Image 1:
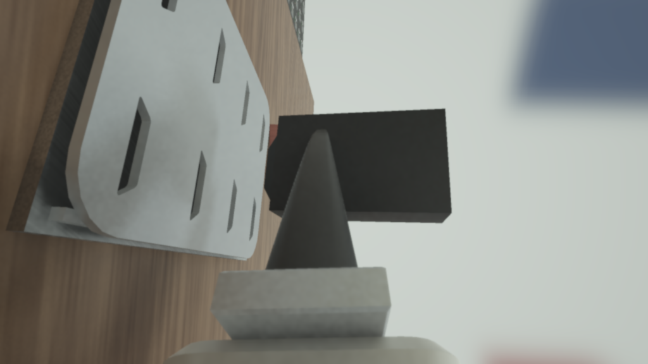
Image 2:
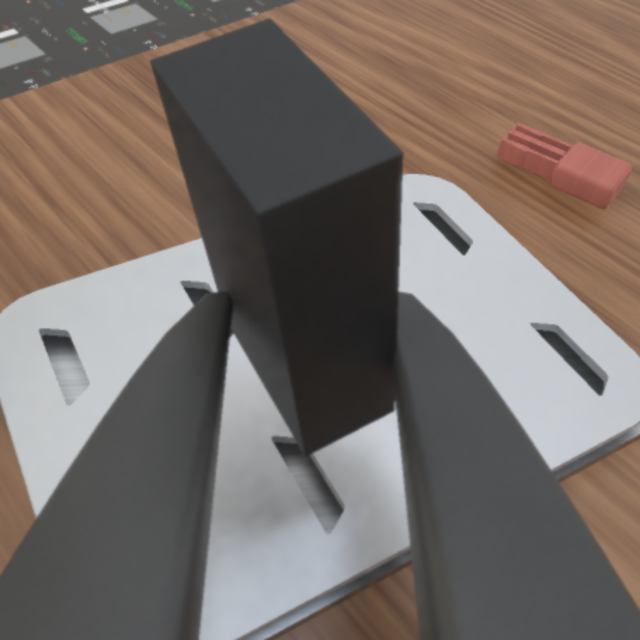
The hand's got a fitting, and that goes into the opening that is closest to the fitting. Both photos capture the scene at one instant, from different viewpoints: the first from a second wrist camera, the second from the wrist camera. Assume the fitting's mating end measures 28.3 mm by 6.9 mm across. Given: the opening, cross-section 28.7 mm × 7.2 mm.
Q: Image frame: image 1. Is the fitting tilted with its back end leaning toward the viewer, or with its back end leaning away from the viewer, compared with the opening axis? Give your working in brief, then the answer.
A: If it were straight, the fitting would be seen about 76° from end-on
It's seen about 69° from end-on
Its back end leans 76 - 69 = 7° toward the viewer, so its leading end points away from the viewer
=> Toward

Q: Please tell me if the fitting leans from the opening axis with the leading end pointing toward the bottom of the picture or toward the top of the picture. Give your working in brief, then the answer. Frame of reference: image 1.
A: Leading end at [267, 169]
50 mm back along its center line: [390, 168]
If it were straight, that would be at [389, 173]
The difference has a component of 4.9 px toward the top of the picture
At about 2.52 px/mm, that's 4.9 / 2.52 = 1.9 mm
Its back end leans asin(1.9 / 50) = 2° that way, so its leading end points toward the bottom of the picture
=> Down

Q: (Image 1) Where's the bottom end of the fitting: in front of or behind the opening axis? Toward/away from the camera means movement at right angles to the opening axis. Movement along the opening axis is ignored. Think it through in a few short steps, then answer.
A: Image 1: leading end at [267, 169], opening at [199, 186]
Image 2: leading end at [307, 378], opening at [310, 477]
Let g be the gap along the axis, d the offset away from image 1's camera, and s the offset downward in image 1
s ≈ -7.9 mm
In image 1 it looks 26.1 mm out along the axis: 0.91 g + 0.42 d + 0.01 s = 26.1
In image 2 it looks -2.3 mm across the axis (right is positive): 0.66 d + 0.75 s = -2.3
Solving: g = 26.2 mm, d = 5.5 mm
=> Behind
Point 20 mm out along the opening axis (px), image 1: [248, 188]
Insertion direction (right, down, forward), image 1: [-1.00, -0.04, 0.06]
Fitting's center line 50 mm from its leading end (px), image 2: [281, 208]
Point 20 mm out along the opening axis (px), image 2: [314, 432]
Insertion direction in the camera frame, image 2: [-0.04, 0.65, 0.76]
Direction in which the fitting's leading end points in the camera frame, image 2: [0.08, 0.60, 0.80]
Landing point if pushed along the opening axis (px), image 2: [304, 442]
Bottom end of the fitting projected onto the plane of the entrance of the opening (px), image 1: [205, 167]

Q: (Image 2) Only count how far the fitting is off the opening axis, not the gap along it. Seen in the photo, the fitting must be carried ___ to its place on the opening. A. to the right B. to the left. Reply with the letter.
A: A

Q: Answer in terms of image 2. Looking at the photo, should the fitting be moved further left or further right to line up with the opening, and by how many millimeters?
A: Further right, 2.2 mm

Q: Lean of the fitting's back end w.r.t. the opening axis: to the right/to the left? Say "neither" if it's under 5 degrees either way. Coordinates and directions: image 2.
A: Left

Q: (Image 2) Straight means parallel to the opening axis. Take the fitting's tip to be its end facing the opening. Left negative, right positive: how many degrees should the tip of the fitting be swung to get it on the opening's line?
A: -7°
